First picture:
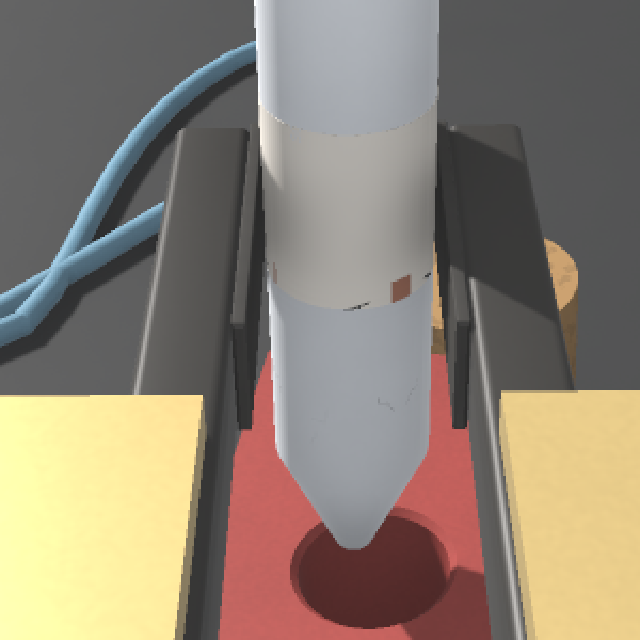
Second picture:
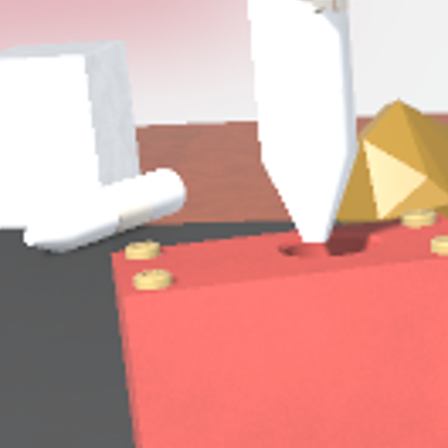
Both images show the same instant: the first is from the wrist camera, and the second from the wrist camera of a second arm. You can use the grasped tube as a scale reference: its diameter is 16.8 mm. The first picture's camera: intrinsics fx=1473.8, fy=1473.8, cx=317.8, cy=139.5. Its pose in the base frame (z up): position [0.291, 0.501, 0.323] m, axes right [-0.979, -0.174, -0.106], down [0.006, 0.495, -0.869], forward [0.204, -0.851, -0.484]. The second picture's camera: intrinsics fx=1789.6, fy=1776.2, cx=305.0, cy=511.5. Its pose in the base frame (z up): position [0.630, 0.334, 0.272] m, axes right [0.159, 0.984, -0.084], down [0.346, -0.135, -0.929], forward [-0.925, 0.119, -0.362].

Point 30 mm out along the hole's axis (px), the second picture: (316, 74)
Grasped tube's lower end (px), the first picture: (353, 535)
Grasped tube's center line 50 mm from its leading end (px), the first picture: (348, 165)
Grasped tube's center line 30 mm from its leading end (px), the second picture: (303, 67)
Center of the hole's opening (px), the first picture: (373, 564)
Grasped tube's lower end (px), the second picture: (316, 241)
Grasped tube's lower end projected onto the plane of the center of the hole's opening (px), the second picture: (316, 249)
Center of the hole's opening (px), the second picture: (329, 244)
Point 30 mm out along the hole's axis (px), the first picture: (347, 351)
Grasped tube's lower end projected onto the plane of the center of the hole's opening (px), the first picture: (354, 545)

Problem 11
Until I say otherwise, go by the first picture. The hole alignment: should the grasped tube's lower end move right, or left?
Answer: Right

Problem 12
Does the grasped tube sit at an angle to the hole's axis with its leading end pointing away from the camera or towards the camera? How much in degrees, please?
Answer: Away, 2 degrees

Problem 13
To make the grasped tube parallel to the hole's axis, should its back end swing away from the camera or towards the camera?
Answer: Away

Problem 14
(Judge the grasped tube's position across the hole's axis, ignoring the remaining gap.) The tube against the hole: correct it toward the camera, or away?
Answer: toward the camera
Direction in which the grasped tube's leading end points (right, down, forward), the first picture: [0.02, 0.85, 0.52]
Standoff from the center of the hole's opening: 1.4 mm

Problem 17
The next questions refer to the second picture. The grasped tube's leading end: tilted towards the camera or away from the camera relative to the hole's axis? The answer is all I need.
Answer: Towards

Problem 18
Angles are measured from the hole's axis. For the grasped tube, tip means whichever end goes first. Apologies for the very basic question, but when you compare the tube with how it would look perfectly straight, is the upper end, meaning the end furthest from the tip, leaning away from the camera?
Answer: Yes

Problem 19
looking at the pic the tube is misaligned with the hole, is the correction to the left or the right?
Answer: to the right

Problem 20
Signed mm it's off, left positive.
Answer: 2.4 mm
